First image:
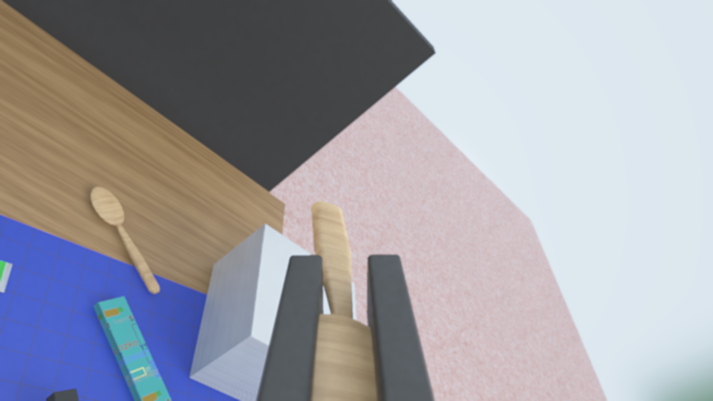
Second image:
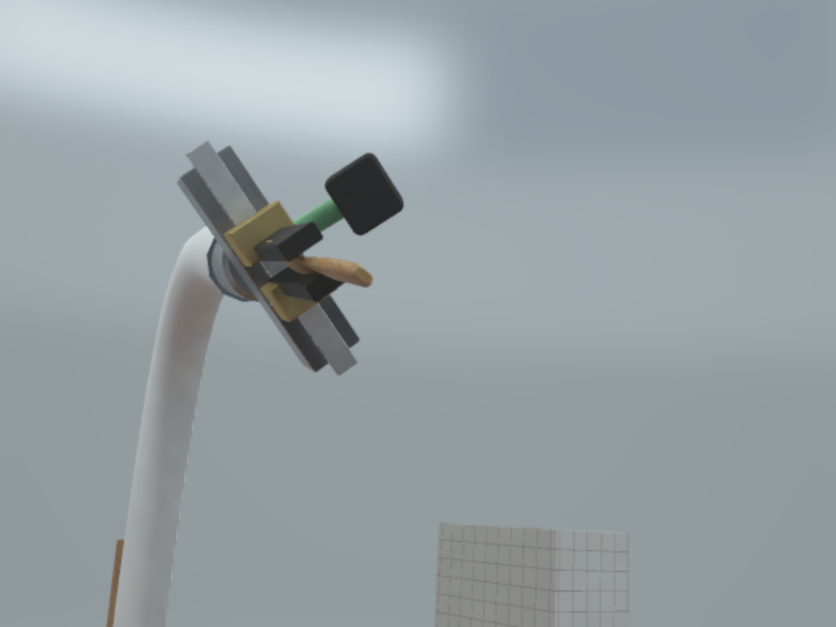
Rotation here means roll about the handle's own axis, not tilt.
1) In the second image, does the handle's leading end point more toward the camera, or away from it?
Toward
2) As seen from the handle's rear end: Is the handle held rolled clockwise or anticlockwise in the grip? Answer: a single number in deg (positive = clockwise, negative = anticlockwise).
+20
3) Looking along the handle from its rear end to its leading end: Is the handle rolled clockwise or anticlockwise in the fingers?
Clockwise
